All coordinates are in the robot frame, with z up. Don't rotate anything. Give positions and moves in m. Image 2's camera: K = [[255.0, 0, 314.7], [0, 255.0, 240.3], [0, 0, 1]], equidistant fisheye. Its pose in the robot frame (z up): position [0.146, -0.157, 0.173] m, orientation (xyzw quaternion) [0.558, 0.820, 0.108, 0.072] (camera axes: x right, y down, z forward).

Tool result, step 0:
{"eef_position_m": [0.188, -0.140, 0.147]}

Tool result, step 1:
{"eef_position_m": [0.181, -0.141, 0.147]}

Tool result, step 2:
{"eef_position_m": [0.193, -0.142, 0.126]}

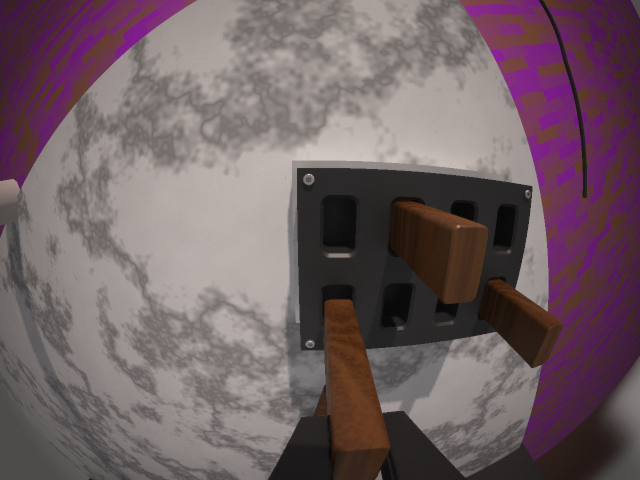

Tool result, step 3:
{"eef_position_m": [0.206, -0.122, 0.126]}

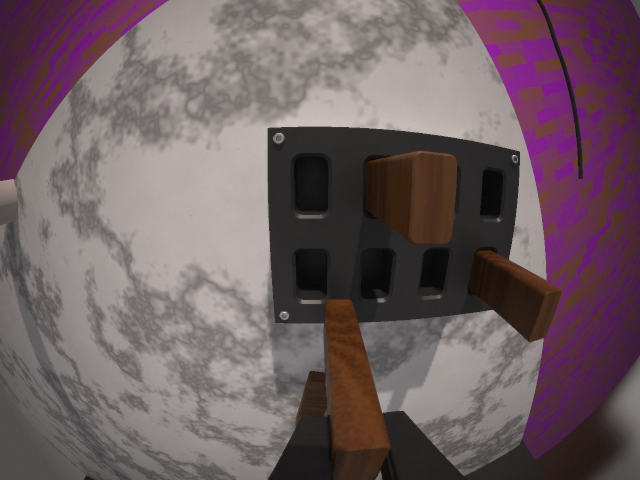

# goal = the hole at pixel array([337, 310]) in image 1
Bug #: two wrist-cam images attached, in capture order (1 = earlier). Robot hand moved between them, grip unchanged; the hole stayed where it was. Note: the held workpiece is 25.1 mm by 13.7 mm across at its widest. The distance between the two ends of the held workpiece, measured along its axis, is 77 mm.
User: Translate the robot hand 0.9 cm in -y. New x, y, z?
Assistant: [0.206, -0.131, 0.126]
